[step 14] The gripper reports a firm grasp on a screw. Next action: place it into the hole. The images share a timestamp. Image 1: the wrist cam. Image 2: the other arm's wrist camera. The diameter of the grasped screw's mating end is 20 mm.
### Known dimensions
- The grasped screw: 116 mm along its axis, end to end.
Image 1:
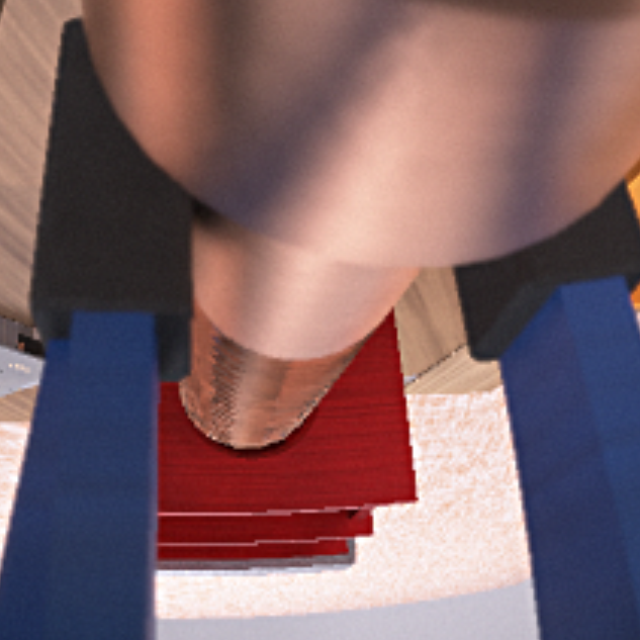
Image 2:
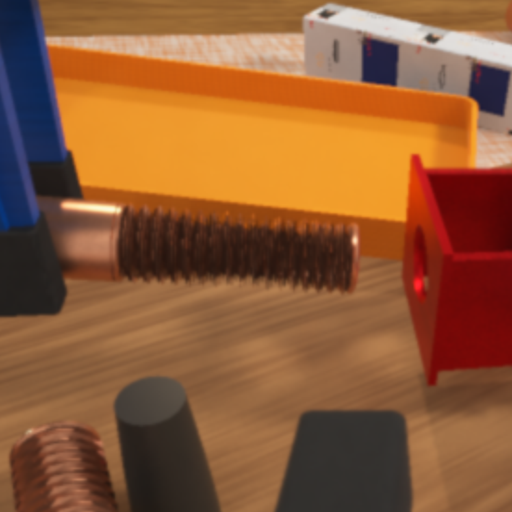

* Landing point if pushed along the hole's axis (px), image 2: (422,257)
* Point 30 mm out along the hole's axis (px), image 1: (266,333)
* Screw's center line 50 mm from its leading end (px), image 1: (286,282)

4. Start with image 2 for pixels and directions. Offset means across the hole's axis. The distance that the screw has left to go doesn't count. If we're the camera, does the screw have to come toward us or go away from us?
away from us

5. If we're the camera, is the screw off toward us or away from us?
toward us
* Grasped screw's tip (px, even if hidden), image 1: (245,386)
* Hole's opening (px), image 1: (252,396)
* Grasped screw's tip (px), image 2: (354,259)
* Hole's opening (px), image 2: (420,264)

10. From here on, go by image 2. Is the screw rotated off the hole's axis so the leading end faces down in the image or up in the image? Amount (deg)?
Down, 6 degrees

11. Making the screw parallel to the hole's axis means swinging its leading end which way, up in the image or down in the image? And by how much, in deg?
Up, 6 degrees
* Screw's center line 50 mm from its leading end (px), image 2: (152,245)
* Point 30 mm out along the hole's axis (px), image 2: (312,268)
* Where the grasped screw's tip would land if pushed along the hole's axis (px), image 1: (238,420)
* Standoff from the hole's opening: 18.8 mm

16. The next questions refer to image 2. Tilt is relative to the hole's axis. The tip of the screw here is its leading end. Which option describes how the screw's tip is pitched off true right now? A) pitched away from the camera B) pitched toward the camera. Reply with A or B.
A

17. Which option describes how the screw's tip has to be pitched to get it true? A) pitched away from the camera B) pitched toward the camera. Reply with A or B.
B
